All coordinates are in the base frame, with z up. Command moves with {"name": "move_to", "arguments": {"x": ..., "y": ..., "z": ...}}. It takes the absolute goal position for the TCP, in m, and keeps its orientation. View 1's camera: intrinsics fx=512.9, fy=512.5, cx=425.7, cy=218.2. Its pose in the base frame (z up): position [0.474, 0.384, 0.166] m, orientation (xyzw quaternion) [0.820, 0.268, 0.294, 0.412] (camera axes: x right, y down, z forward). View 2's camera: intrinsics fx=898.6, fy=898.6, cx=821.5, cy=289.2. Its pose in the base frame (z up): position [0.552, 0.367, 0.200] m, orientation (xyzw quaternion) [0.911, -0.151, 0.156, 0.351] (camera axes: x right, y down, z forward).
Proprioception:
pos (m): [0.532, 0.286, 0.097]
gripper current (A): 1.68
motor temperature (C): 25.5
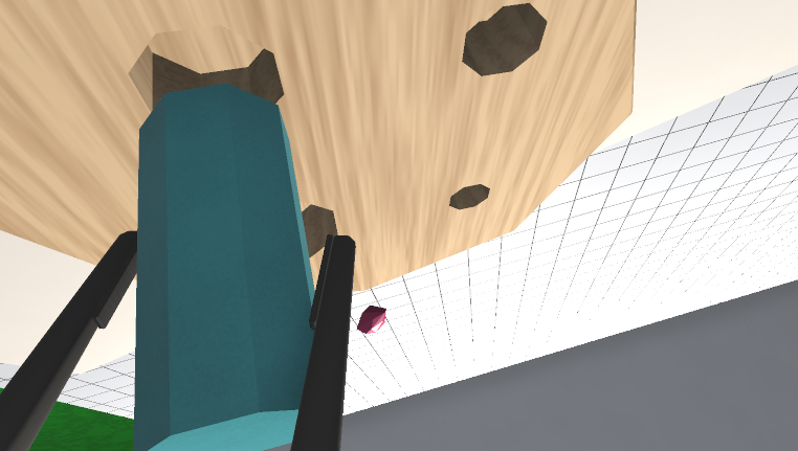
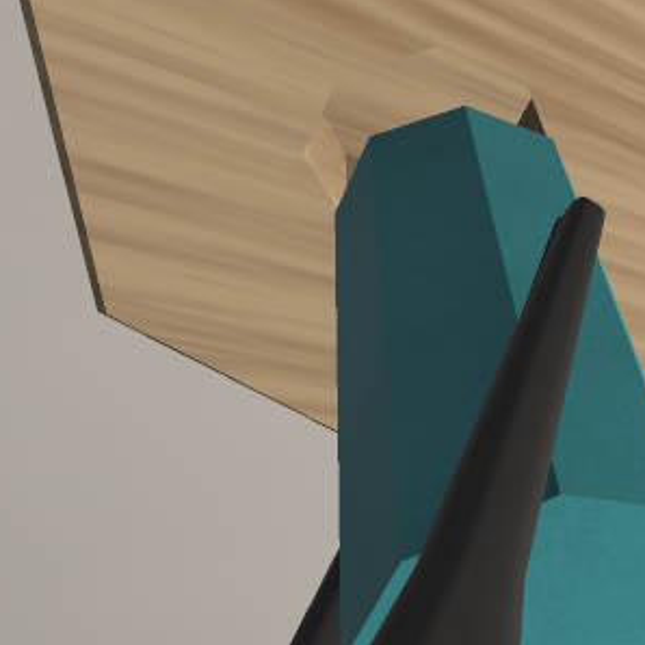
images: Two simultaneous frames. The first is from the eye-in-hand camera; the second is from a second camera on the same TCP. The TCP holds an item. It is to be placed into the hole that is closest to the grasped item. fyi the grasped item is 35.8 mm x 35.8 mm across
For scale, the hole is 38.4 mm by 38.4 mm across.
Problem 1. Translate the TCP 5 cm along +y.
{"name": "move_to", "arguments": {"x": 0.532, "y": 0.336, "z": 0.097}}

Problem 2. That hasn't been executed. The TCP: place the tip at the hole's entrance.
{"name": "move_to", "arguments": {"x": 0.530, "y": 0.288, "z": 0.081}}
